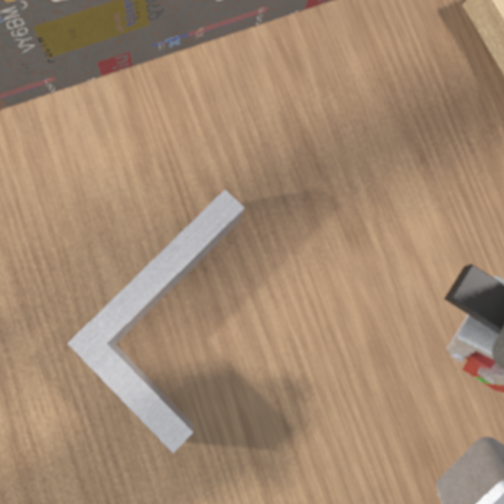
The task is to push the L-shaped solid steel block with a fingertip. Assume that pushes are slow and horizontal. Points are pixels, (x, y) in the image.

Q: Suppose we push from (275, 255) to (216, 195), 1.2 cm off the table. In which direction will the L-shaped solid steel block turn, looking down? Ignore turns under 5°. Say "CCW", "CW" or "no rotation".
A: CCW
